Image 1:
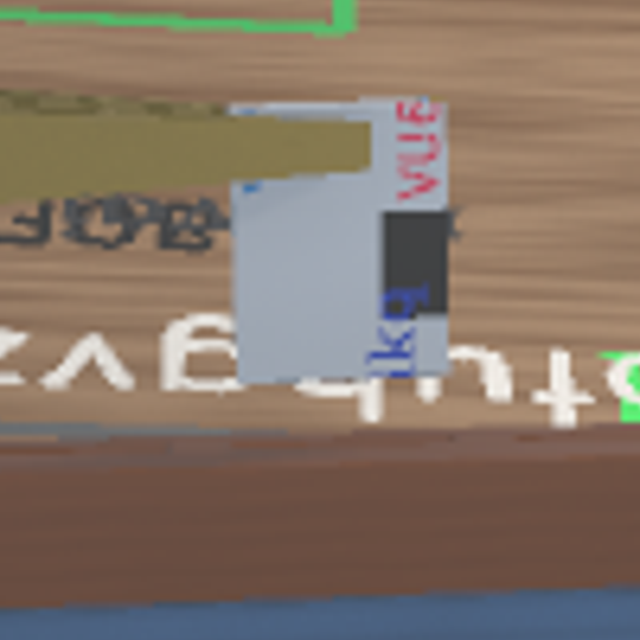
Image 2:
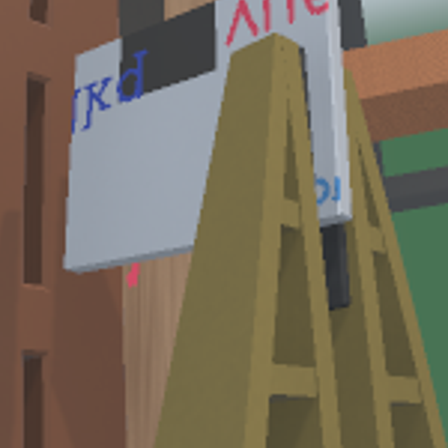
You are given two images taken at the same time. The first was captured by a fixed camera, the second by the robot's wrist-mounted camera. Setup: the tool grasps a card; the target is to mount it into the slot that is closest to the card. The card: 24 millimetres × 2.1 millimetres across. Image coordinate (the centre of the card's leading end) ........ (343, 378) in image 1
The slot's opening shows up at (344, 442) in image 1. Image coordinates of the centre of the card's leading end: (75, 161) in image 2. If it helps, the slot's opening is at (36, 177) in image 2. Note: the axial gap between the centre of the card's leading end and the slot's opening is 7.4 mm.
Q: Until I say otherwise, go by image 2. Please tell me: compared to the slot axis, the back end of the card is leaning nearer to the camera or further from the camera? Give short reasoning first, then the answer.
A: If it were straight, the card would be seen about 41° from end-on
It's seen about 46° from end-on
Its back end leans 46 - 41 = 5° further from the camera, so its leading end points nearer to the camera
Final answer: Further
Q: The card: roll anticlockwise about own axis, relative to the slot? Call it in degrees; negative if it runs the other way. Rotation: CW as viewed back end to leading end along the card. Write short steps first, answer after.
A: Across its leading end, its midline runs from (70, 271) to (82, 59)
Matched to the slot, that would run from (73, 272) to (79, 58)
So it's rolled about 2° clockwise
Final answer: -2
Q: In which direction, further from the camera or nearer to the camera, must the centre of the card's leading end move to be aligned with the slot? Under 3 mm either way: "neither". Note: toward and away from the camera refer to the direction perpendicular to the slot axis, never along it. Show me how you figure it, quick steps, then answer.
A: Image 2: leading end at (75, 161), slot at (36, 177)
Image 1: leading end at (343, 378), slot at (344, 442)
Let g be the gap along the axis, d the offset away from image 2's camera, and s the offset downward in image 2
s ≈ 0.1 mm
In image 2 it looks 4.5 mm out along the axis: 0.62 g + 0.79 d = 4.5
In image 1 it looks 7.3 mm out along the axis: 0.98 g - 0.14 d - 0.11 s = 7.3
Solving: g = 7.4 mm, d = -0.1 mm
Final answer: neither
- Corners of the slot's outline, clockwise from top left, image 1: (236, 443), (449, 437), (452, 441), (238, 447)
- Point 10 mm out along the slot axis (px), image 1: (344, 355)
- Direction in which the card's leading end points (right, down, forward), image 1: [-0.01, 0.96, 0.28]
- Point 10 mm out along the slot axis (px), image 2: (90, 152)
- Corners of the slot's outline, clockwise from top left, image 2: (30, 76), (47, 81), (45, 285), (26, 282)
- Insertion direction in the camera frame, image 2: [-0.69, 0.29, 0.66]
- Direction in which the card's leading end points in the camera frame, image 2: [-0.78, 0.23, 0.59]
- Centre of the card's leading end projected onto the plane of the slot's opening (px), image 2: (36, 178)
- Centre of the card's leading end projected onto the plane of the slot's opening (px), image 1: (343, 442)
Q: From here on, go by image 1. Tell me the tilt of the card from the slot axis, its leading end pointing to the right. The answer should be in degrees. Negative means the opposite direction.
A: 1
